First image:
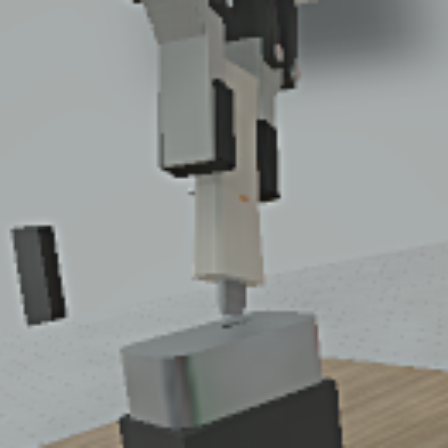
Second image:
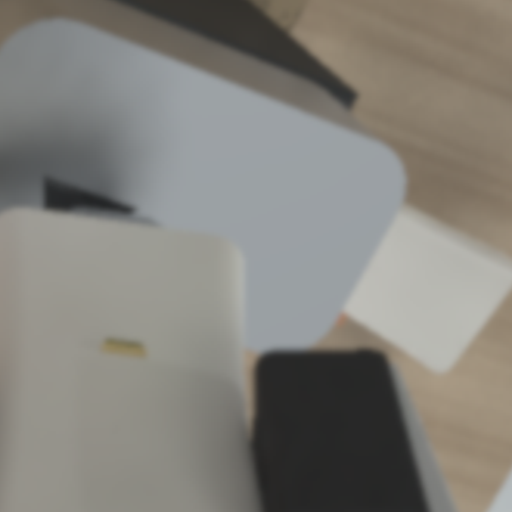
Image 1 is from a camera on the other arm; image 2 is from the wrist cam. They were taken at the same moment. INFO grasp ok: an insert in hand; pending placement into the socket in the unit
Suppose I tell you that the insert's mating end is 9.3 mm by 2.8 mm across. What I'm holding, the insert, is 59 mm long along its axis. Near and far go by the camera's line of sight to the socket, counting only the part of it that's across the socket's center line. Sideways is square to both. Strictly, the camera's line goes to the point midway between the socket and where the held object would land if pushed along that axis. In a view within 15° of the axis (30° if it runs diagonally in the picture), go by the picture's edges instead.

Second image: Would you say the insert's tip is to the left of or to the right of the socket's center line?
right
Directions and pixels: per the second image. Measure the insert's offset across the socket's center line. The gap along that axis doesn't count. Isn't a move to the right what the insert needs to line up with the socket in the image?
No
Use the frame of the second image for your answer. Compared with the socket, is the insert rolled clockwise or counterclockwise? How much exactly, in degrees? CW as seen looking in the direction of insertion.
counterclockwise, 19 degrees
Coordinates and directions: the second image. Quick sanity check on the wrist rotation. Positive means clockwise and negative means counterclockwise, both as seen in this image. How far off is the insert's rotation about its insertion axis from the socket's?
-19°
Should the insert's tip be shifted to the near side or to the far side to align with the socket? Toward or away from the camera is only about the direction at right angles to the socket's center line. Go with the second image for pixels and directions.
near side
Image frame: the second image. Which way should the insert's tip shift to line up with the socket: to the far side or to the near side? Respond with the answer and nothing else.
near side
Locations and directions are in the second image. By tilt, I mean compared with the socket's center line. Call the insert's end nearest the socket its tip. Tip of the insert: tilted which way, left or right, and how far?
16° to the right
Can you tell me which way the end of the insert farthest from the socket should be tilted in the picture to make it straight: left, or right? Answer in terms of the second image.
Right
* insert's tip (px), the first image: (230,315)
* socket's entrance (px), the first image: (237,323)
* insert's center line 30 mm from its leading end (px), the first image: (227,187)
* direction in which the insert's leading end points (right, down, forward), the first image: [0.02, 1.00, -0.06]
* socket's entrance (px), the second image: (83,207)
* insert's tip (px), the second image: (111,221)
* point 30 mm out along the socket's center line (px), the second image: (207,386)
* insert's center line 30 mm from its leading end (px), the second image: (114,421)
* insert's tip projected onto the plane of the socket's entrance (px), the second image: (104,211)
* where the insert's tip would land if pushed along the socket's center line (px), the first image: (231,324)
